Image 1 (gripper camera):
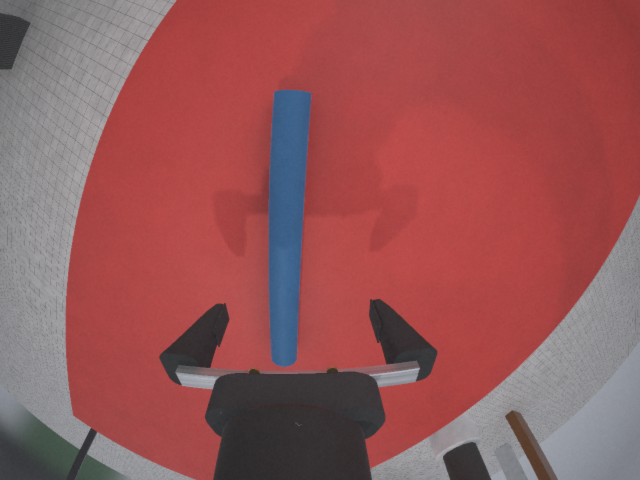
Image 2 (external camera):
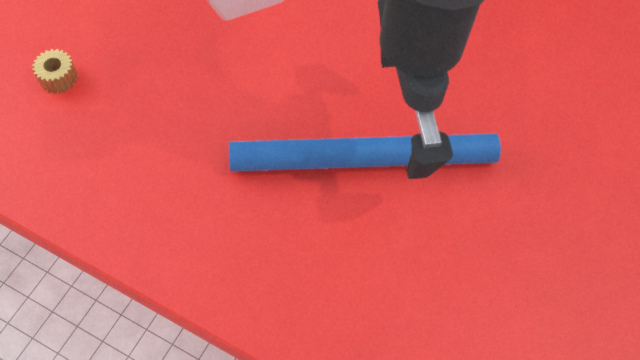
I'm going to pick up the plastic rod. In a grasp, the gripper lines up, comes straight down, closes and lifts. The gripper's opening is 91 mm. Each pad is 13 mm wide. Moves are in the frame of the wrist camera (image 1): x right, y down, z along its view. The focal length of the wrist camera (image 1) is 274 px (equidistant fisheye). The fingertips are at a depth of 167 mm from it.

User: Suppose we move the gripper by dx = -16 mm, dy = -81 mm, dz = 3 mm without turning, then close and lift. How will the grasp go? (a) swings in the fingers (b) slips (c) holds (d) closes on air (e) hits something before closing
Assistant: c

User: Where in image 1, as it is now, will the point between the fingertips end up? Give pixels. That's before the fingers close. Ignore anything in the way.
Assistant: (273, 182)

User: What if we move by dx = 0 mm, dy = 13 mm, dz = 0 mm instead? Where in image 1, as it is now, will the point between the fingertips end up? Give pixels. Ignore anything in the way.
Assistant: (297, 331)

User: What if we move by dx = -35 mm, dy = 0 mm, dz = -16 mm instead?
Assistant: (236, 315)

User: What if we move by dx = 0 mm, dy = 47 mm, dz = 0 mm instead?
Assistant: (299, 377)

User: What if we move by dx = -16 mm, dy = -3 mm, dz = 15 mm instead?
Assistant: (275, 301)

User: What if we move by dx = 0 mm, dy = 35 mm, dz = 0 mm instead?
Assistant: (298, 361)

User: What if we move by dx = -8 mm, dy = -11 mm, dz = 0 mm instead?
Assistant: (284, 293)
